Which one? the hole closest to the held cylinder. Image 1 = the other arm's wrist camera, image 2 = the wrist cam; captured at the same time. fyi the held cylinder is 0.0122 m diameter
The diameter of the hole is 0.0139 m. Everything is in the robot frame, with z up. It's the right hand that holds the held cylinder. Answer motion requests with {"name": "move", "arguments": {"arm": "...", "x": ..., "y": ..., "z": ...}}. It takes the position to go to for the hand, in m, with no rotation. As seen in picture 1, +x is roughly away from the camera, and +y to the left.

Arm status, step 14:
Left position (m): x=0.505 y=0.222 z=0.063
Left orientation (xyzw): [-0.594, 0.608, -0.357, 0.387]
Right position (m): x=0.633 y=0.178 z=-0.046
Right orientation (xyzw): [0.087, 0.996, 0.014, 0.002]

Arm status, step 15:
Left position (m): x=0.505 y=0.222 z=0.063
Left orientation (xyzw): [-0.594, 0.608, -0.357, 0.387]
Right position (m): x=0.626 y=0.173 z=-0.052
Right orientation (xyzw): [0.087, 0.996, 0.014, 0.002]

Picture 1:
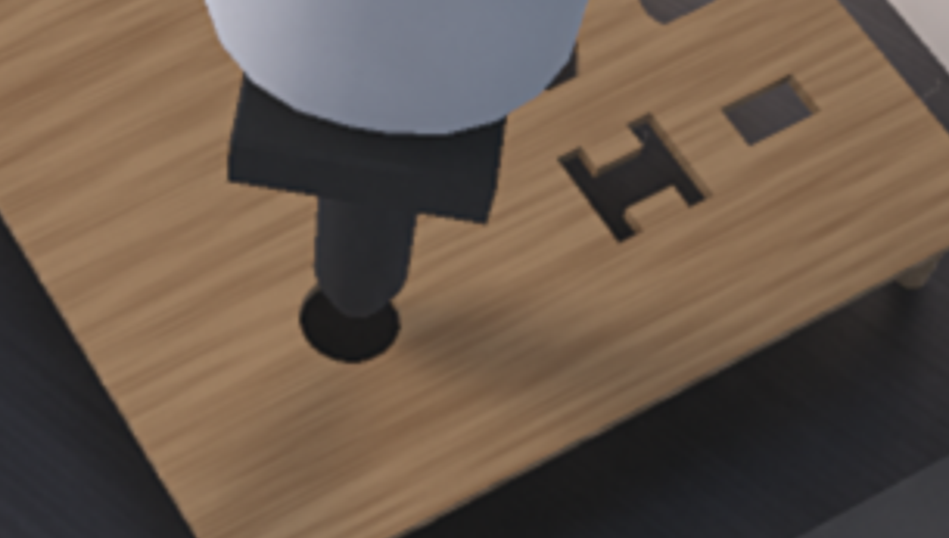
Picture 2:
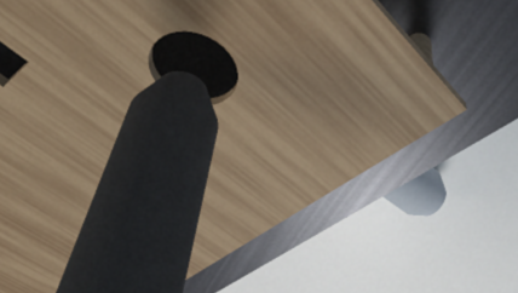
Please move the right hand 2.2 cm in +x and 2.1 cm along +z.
{"name": "move", "arguments": {"arm": "right", "x": 0.648, "y": 0.173, "z": -0.031}}

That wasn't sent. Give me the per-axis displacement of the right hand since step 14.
x=-0.007 y=-0.005 z=-0.006
